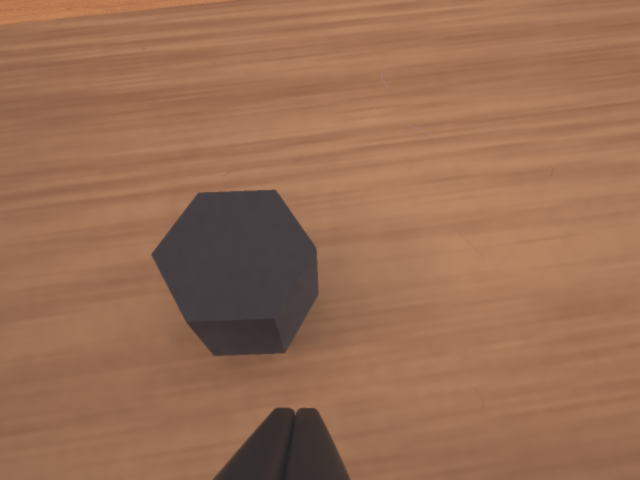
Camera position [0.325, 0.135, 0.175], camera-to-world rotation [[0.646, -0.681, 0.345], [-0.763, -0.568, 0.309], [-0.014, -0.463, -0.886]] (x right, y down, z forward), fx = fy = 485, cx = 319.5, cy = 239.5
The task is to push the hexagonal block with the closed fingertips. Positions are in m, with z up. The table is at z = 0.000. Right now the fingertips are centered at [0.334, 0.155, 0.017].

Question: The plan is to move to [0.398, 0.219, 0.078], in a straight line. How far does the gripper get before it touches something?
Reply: About 0.027 m

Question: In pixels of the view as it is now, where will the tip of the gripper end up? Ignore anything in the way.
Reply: [263, 55]

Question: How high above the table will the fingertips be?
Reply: 0.078 m
